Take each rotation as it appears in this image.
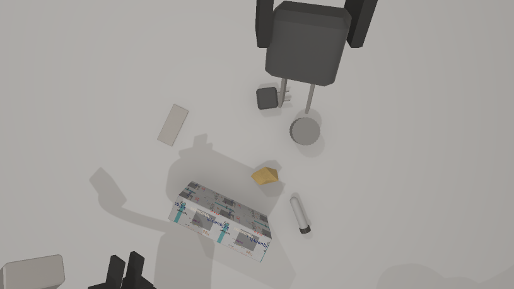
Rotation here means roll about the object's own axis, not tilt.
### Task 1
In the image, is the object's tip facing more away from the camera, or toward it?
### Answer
away

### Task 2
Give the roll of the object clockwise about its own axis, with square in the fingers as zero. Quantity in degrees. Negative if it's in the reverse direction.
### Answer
+21

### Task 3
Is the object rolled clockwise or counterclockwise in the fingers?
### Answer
clockwise
